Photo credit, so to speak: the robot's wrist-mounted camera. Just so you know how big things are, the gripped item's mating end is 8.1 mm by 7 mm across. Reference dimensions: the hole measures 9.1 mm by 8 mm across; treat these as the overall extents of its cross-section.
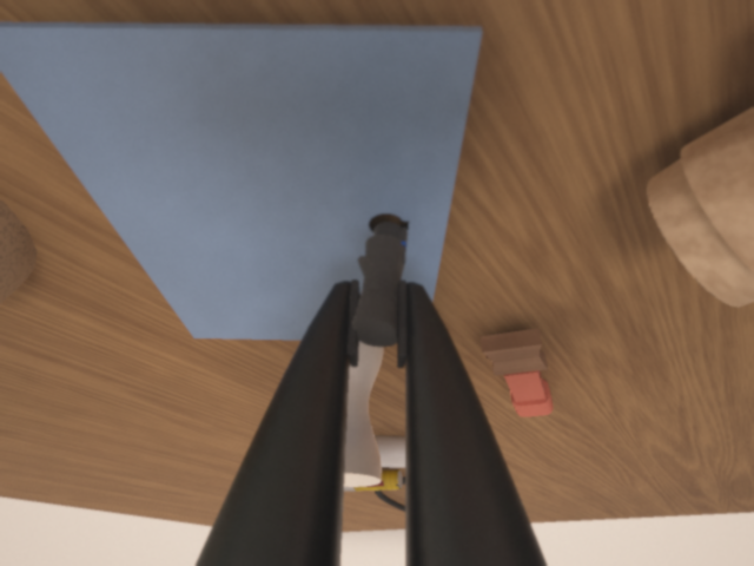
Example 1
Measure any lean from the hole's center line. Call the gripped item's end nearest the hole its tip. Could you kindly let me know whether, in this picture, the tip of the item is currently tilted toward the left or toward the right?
The tip is tilted toward the right.
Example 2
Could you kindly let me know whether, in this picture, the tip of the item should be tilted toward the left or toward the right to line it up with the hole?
The tip should be tilted toward the left.
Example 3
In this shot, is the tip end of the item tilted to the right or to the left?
It's tilted to the right.
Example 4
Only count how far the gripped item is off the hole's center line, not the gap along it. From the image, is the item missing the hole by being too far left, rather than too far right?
No
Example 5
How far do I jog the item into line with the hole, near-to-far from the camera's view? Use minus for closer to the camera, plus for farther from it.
-1.5 mm
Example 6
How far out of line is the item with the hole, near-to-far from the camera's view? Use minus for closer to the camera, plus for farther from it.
+1.5 mm
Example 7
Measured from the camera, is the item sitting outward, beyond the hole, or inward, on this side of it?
Outward
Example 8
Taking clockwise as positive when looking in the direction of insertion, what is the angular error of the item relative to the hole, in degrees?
-11°
